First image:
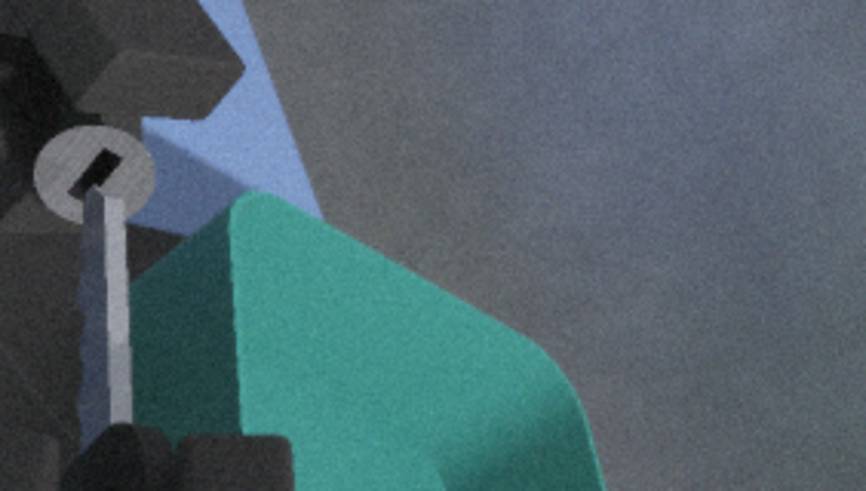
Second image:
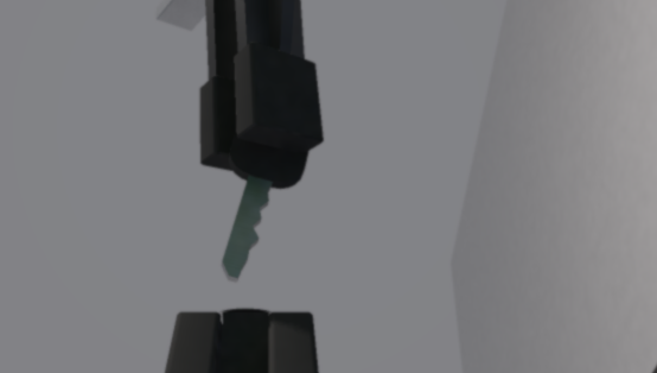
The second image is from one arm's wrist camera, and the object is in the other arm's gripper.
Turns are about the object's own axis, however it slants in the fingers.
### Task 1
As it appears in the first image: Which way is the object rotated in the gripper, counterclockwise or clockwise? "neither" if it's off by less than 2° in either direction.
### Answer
Clockwise

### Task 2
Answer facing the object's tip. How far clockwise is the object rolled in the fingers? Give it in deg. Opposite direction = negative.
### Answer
-28

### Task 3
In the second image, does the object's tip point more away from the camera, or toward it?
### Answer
Toward

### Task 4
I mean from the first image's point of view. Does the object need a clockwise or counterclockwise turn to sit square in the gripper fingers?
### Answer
Counterclockwise

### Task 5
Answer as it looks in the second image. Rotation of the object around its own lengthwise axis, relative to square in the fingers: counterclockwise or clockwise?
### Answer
Counterclockwise
